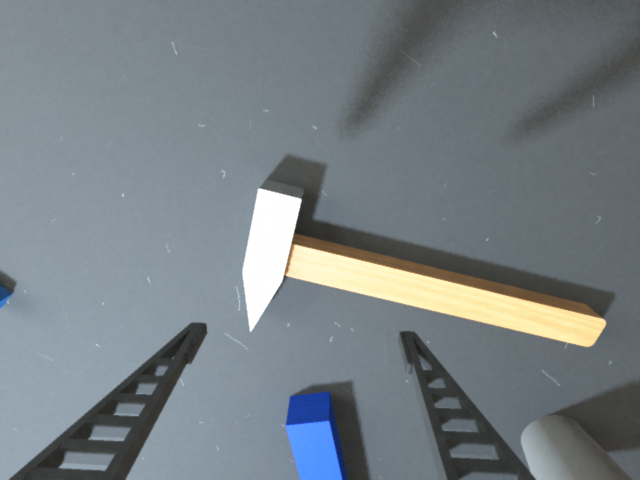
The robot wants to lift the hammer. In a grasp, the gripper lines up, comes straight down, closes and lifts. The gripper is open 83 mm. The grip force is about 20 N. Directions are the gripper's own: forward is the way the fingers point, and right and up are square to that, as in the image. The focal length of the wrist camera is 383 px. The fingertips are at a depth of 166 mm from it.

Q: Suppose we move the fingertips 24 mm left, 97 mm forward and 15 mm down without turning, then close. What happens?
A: A finger hits the hammer on the way in.

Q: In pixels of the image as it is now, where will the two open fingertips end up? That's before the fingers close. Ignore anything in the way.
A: (217, 263) and (338, 267)

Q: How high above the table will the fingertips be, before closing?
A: 15 mm

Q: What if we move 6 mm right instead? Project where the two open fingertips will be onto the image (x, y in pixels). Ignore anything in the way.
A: (220, 328) and (411, 336)
